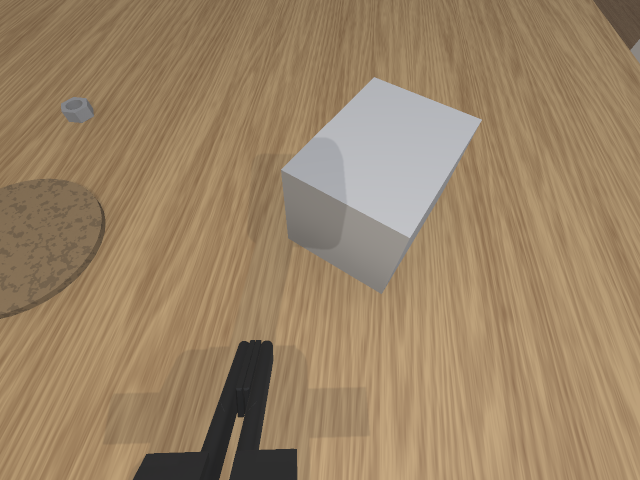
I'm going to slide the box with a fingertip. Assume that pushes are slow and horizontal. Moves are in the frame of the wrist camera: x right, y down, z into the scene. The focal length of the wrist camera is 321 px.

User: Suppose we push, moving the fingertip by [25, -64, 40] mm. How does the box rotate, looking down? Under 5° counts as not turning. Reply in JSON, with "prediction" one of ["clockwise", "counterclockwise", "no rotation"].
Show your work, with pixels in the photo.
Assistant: The push goes from [256, 351] to [318, 202].
In the photo, it goes mostly up.
The center of mass is at [377, 183]. Projected to the push's height, it's at [375, 192].
The push's line passes left of the center of mass.
Pushing up, left of the center of mass, turns it clockwise.
Answer: {"prediction": "clockwise"}

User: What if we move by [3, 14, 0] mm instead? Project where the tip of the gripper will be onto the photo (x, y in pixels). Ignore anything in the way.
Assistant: [264, 387]
